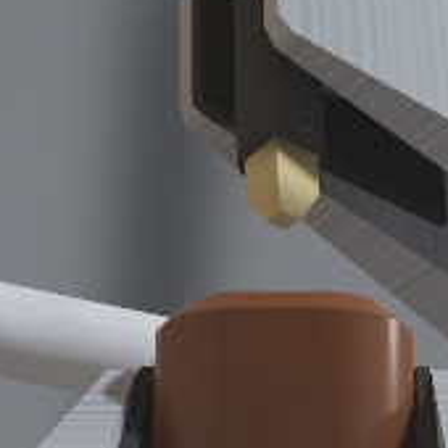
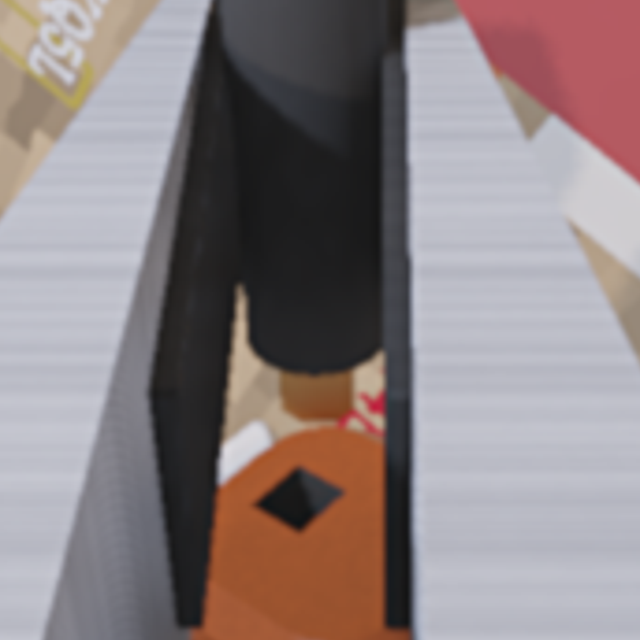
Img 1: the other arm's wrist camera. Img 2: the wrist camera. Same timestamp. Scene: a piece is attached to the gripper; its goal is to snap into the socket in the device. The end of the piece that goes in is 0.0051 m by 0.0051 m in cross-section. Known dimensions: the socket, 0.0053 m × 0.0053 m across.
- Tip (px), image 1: (283, 220)
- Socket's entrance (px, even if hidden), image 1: (276, 317)
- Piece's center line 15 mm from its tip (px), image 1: (278, 94)
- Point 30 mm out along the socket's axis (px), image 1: (280, 22)
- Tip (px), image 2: (319, 410)
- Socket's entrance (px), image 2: (298, 498)
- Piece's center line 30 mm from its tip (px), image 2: (306, 57)
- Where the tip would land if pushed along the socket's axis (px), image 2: (345, 528)
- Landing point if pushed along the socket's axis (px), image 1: (281, 337)
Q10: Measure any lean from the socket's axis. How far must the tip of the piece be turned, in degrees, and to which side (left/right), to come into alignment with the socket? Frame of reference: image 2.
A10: 7 degrees, right
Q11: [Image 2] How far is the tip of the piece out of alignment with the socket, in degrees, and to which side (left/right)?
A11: 7 degrees, left
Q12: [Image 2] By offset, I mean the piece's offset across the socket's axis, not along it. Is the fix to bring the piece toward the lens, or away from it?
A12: Away from the lens, 4 mm.
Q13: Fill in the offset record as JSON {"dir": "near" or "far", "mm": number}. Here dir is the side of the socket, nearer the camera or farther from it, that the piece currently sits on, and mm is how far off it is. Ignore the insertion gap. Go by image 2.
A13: {"dir": "near", "mm": 4}
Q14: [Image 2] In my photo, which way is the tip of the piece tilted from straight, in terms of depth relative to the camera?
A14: Away from the camera
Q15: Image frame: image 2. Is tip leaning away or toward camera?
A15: away
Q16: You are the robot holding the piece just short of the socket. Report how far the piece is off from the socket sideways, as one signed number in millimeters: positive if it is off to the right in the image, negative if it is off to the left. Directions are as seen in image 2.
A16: +3 mm
